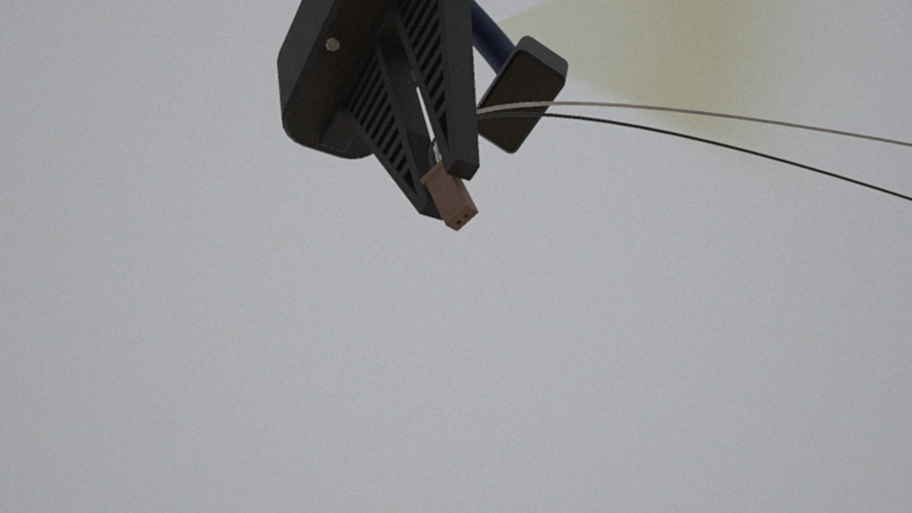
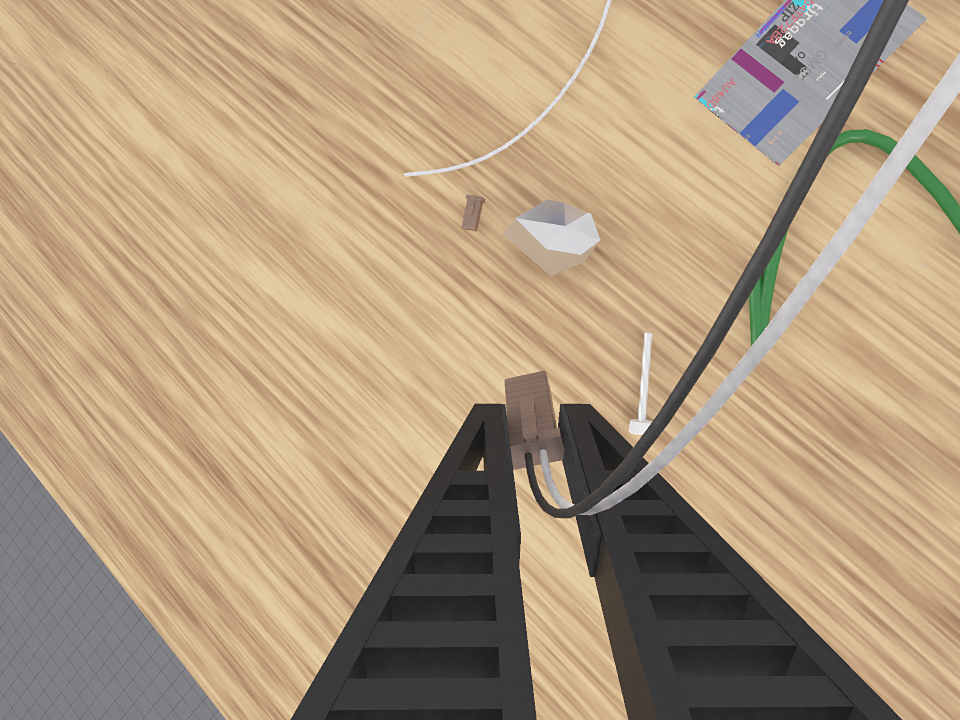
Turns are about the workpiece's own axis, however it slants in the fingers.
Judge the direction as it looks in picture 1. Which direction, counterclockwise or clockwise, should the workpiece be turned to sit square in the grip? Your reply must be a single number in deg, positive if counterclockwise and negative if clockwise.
17

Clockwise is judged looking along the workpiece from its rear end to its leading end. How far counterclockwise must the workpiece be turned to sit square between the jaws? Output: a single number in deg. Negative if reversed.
-17

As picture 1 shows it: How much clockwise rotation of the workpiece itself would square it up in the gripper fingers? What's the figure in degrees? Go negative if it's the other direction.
-17

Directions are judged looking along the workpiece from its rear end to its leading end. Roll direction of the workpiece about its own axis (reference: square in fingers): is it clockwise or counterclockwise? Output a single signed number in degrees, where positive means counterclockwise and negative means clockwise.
17
